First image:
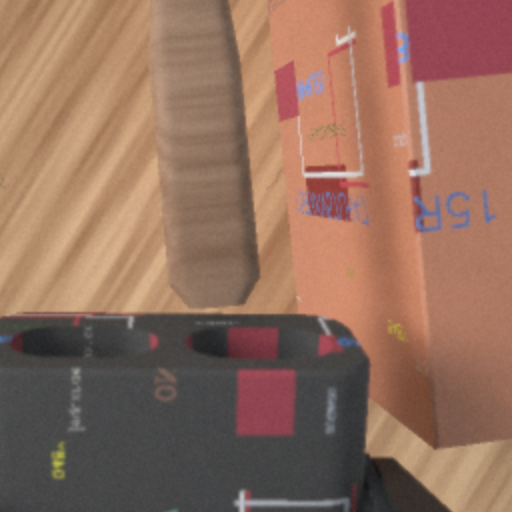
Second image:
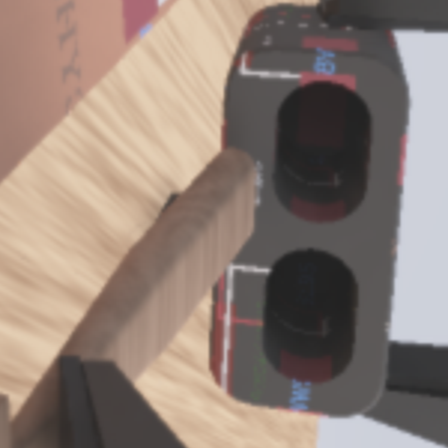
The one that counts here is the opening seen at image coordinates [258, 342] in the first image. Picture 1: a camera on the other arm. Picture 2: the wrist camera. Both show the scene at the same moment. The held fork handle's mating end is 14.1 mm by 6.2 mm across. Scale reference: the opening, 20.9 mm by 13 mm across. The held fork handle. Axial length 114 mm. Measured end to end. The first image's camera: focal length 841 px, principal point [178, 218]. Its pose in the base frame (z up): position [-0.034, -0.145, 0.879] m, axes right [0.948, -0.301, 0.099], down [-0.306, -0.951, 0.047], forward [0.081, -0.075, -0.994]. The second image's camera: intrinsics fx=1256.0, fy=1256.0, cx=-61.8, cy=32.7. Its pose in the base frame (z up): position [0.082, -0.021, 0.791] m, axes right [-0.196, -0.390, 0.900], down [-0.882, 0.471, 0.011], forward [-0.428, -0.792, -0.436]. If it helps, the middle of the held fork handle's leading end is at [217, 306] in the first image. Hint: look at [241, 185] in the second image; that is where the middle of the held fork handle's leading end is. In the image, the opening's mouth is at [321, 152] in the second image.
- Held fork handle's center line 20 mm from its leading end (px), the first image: [205, 177]
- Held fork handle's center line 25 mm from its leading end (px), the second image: [183, 256]
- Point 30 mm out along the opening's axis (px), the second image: [320, 221]
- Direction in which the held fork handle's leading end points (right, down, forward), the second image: [0.49, -0.26, 0.83]
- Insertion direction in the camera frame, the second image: [0.29, -0.18, 0.94]
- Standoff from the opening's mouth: 2 mm
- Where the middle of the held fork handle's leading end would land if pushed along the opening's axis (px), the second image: [242, 181]
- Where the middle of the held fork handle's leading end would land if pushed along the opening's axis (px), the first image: [216, 318]
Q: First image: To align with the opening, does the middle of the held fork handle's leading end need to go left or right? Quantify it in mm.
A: 6 mm right
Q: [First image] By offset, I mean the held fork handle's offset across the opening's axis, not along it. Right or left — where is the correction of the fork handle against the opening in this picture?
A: Right
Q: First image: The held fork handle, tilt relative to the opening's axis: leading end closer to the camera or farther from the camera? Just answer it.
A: Closer
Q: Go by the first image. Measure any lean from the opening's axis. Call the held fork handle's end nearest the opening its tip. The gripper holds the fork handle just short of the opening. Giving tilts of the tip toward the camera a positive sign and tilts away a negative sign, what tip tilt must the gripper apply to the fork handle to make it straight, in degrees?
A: -12°
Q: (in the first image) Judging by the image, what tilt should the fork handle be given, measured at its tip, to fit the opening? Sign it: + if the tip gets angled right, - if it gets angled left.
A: -7°
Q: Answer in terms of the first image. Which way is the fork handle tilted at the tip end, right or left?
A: Right
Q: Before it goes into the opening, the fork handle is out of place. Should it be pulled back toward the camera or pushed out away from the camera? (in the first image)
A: Pulled back
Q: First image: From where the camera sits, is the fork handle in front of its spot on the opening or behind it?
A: behind
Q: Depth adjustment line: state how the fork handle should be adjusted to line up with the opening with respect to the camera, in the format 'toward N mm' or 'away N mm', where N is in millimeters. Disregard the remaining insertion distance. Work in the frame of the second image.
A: toward 6 mm
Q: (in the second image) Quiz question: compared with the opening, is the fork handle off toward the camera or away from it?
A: Away from it
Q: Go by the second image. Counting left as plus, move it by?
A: -10 mm
